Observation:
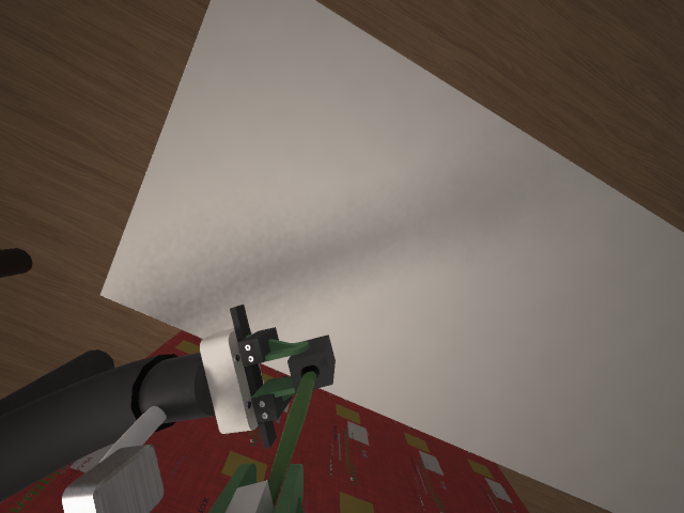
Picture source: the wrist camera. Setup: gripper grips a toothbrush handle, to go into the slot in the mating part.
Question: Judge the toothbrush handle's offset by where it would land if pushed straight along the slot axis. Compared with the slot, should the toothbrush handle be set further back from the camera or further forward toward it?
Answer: Further back

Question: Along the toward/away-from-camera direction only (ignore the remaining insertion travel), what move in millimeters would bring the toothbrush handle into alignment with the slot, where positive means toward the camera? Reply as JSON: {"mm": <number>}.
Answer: {"mm": -1.7}

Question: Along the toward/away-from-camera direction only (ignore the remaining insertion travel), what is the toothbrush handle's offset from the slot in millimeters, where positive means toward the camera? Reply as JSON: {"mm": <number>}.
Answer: {"mm": 1.7}

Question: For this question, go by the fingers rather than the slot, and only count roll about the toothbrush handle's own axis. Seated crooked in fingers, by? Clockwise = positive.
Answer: -14°

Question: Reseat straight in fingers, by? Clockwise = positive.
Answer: +14°
